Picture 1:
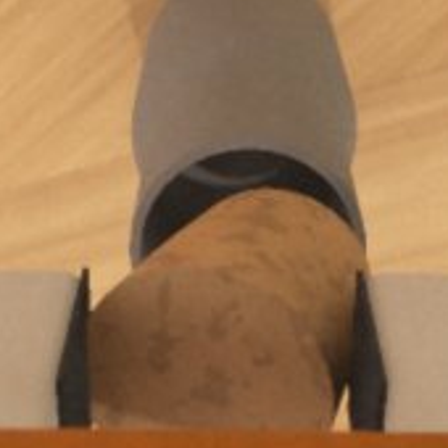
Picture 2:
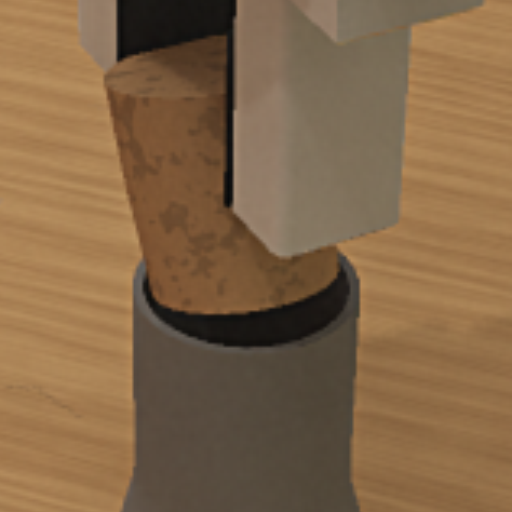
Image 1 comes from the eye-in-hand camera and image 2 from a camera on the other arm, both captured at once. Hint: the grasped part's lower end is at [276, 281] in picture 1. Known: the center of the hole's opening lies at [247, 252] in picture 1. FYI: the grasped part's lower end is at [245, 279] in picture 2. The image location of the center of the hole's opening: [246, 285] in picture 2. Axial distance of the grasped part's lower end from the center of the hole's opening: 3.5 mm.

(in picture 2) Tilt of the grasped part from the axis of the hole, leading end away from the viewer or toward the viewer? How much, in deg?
toward, 15.9 degrees

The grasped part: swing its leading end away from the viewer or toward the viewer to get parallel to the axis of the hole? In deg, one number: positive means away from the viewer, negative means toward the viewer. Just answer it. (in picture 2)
15.9

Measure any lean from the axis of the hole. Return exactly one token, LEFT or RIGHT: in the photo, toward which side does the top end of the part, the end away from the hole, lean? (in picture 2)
LEFT

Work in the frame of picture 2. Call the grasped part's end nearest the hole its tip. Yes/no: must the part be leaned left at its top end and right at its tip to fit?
no

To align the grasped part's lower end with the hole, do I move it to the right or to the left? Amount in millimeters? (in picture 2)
0 mm

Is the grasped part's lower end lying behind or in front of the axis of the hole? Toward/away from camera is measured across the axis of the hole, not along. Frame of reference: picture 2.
in front

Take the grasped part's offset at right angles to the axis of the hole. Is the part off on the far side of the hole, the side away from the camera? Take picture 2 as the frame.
No
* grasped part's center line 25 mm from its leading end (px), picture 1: [205, 385]
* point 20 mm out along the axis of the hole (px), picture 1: [250, 333]
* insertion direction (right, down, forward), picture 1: [0.01, -0.51, 0.86]
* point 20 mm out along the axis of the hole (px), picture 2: [249, 143]
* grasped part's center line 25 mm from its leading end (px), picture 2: [218, 73]
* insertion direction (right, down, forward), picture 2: [-0.04, 0.77, 0.64]
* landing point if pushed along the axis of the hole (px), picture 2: [244, 304]
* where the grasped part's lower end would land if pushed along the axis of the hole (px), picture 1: [275, 268]
